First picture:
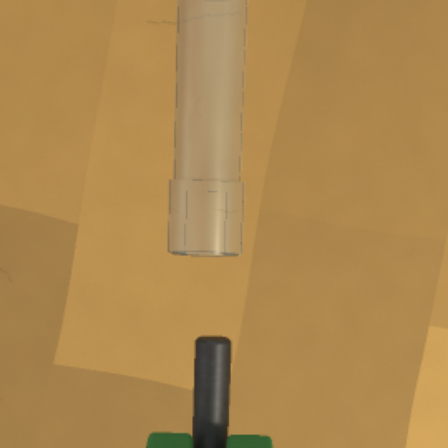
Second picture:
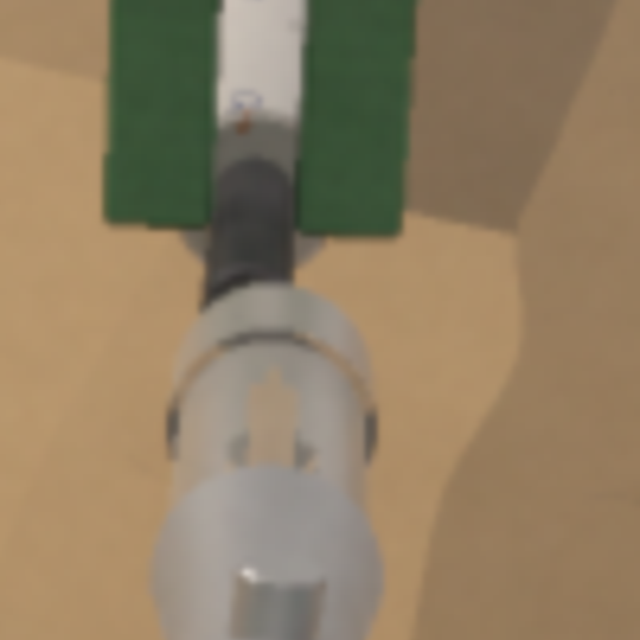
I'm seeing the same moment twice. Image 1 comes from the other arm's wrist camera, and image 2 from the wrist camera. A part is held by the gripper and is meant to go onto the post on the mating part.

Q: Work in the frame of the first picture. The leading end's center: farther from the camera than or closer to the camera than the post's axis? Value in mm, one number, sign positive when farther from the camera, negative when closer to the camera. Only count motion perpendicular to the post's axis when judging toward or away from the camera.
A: +0.9
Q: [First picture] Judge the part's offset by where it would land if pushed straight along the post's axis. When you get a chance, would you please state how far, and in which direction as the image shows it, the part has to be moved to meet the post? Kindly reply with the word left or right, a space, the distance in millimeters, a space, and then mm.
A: right 1.8 mm
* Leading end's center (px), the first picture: (204, 253)
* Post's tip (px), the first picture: (213, 338)
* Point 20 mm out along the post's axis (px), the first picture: (217, 207)
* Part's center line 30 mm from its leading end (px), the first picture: (211, 46)
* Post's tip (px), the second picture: (246, 311)
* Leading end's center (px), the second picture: (273, 380)
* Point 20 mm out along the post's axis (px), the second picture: (241, 395)
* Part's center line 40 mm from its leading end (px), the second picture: (266, 595)
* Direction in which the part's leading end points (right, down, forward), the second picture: [0.02, -0.34, 0.94]
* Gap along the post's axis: 13.0 mm
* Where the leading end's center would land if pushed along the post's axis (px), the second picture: (275, 327)
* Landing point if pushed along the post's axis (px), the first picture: (202, 336)
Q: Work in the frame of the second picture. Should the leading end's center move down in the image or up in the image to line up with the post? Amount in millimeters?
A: Up, 1.0 mm
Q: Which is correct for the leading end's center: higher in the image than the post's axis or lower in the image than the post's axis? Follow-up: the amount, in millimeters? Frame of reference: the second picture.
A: Lower, 1.0 mm
